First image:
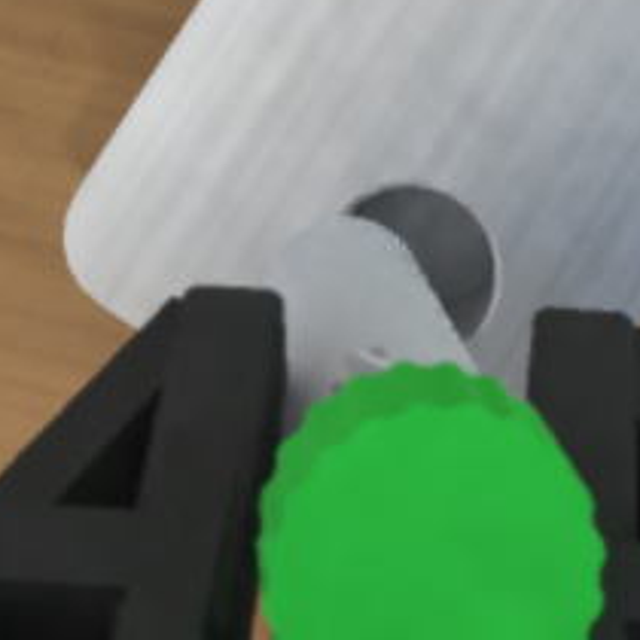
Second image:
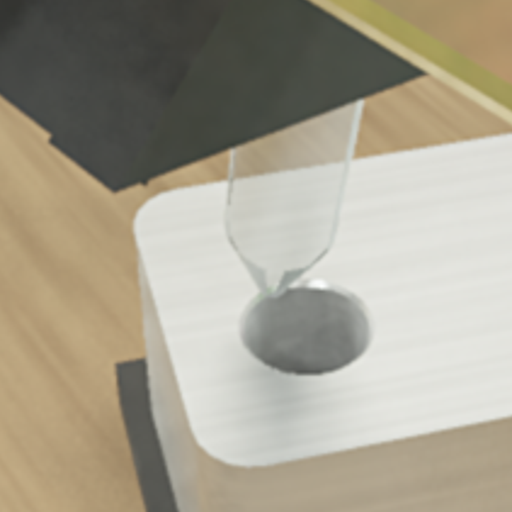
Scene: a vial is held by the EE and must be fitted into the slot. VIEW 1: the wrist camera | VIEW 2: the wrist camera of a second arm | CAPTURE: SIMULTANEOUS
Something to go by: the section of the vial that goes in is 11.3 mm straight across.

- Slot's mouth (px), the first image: (409, 275)
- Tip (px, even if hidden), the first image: (332, 269)
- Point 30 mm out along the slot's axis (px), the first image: (371, 353)
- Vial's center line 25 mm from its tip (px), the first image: (360, 351)
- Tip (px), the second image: (271, 286)
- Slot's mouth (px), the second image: (306, 326)
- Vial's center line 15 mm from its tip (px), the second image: (285, 193)
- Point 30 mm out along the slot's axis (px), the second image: (310, 87)
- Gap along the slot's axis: 1.5 mm
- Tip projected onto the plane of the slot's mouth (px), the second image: (271, 297)
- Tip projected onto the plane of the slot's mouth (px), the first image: (335, 266)
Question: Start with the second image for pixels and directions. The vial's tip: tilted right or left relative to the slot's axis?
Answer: Left
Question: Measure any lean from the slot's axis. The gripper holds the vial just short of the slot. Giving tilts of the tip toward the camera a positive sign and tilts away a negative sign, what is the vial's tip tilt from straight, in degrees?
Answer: -9°
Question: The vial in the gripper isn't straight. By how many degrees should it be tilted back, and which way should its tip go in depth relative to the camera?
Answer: 9°, tip toward the camera
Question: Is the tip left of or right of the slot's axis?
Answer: Left
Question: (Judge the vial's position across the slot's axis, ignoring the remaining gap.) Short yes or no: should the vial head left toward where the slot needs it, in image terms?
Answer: No
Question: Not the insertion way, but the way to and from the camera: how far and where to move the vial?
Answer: 4.3 mm closer to the camera
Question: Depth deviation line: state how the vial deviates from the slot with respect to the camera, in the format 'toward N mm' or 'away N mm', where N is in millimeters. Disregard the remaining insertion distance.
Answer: away 4.3 mm
